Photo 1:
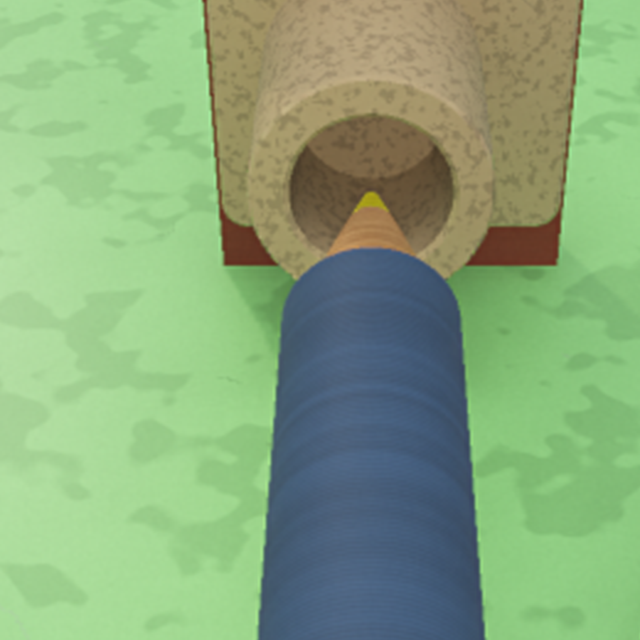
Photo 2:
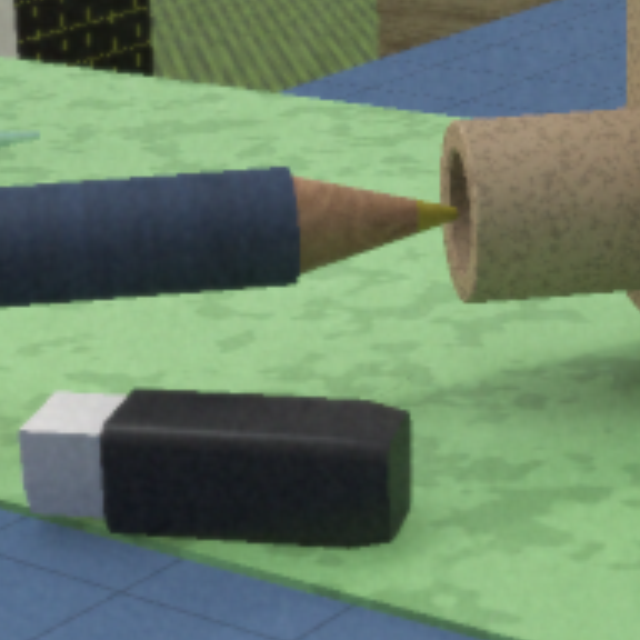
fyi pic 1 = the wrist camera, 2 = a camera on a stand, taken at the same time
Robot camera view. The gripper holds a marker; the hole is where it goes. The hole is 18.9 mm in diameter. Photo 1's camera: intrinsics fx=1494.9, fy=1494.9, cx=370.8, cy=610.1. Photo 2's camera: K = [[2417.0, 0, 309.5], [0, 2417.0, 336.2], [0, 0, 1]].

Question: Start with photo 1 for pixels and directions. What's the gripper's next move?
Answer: It's lined up and straight, so slide it straight in.
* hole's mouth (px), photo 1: (371, 197)
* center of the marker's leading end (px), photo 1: (371, 199)
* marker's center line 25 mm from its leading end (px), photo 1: (371, 322)
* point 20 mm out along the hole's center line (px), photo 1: (371, 293)
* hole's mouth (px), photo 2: (457, 212)
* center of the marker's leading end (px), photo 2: (456, 213)
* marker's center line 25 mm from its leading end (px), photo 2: (296, 225)
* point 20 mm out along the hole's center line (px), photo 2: (329, 222)
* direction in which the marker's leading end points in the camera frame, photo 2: [0.99, -0.08, 0.13]
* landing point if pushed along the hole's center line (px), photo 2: (457, 213)
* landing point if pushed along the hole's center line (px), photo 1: (371, 198)
